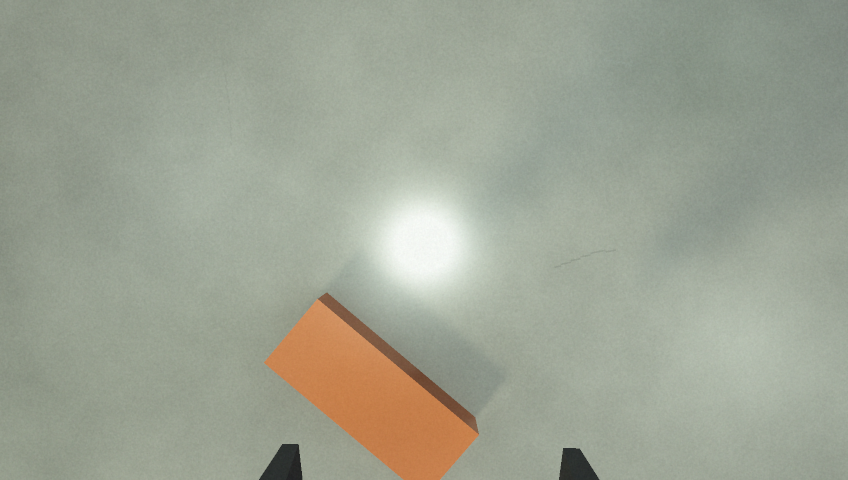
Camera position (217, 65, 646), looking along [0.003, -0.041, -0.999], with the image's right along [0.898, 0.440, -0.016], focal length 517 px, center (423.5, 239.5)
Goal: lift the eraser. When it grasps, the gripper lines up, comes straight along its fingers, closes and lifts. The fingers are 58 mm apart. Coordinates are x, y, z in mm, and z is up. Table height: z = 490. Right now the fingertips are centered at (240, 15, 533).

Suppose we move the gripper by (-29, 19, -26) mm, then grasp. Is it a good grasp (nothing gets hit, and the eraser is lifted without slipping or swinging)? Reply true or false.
false

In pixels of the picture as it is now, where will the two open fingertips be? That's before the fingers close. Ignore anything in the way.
(258, 312) and (471, 314)

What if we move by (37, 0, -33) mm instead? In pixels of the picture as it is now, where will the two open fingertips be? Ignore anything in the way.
(445, 466) and (648, 469)
